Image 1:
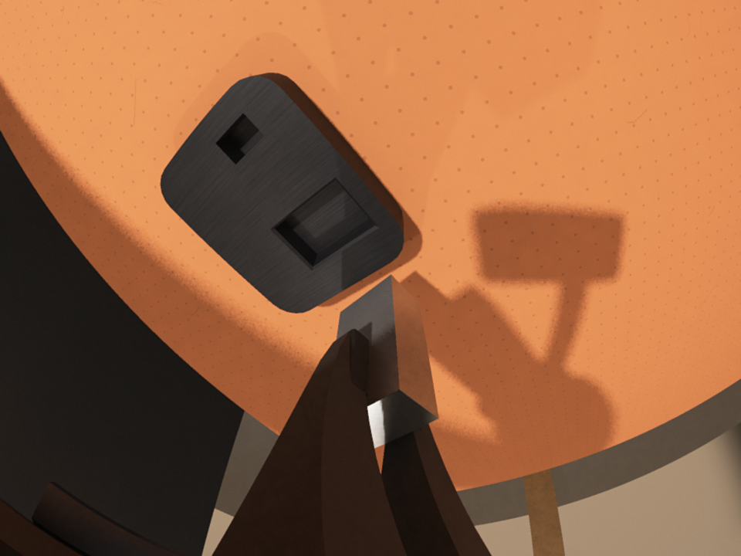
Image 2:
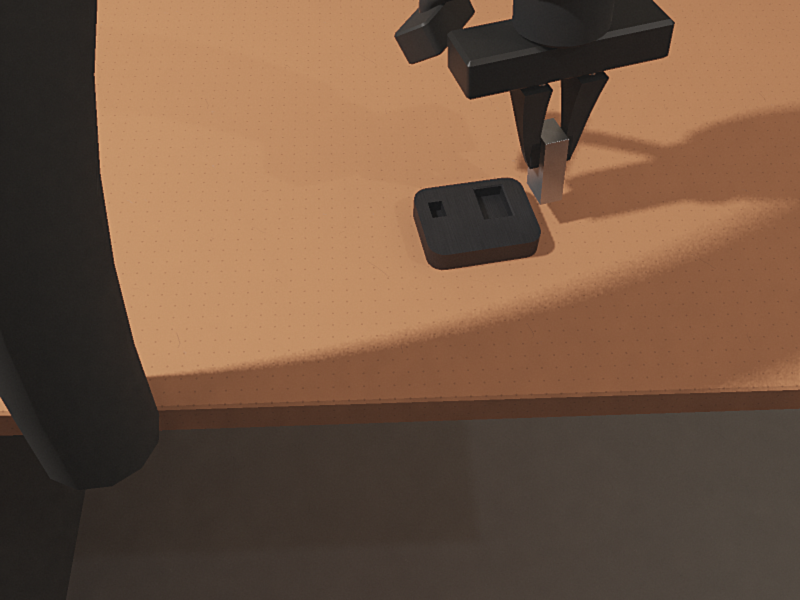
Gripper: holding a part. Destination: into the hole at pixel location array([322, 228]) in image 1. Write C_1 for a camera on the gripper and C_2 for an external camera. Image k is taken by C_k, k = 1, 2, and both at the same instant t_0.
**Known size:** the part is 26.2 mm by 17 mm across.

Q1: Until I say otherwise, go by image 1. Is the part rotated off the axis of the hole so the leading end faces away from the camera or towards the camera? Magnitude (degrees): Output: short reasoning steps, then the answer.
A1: Leading end at [379, 307]
50 mm back along its center line: [380, 411]
If it were straight, that would be at [371, 421]
The difference has a component of 10.9 px towards the camera
At about 1.76 px/mm, that's 10.9 / 1.76 = 6.2 mm
Its tail end leans asin(6.2 / 50) = 7° that way, so its leading end points away from the camera
=> Away, 7°

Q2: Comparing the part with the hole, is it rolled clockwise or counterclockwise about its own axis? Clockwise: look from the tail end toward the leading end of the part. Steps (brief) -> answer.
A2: Across its leading end, its midline runs from [354, 324] to [405, 288]
Matched to the hole, that would run from [353, 323] to [406, 290]
So it's rolled about 4° counterclockwise
=> Counterclockwise

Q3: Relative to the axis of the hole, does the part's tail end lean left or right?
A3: Right

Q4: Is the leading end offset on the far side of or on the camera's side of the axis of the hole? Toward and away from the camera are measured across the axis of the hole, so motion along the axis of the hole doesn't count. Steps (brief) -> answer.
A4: Image 1: leading end at [379, 307], hole at [322, 228]
Image 2: leading end at [544, 191], hole at [493, 201]
Let g be the gap along the axis, d the offset away from image 1's camera, and s the offset to the right in image 1
s ≈ 26.1 mm
In image 1 it looks 21.0 mm out along the axis: 0.51 g + 0.84 d - 0.18 s = 21.0
In image 2 it looks 12.9 mm out along the axis: 0.7 g - 0.31 d + 0.65 s = 12.9
Solving: g = 6.1 mm, d = 26.9 mm
=> Far side

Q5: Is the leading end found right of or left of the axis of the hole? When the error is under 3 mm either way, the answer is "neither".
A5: Right
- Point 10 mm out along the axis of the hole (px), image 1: [317, 242]
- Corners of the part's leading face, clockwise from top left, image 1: [340, 311], [391, 274], [418, 302], [368, 336]
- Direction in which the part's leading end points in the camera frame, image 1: [0.02, -0.50, 0.87]
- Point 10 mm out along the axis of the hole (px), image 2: [495, 191]
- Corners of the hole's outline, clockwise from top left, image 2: [474, 188], [501, 184], [513, 214], [485, 218]
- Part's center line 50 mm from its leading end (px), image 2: [549, 136]
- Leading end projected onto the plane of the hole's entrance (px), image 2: [542, 197]
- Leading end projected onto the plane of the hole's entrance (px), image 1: [379, 297]

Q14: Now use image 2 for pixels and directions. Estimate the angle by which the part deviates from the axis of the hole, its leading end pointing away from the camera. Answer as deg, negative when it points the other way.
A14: -4
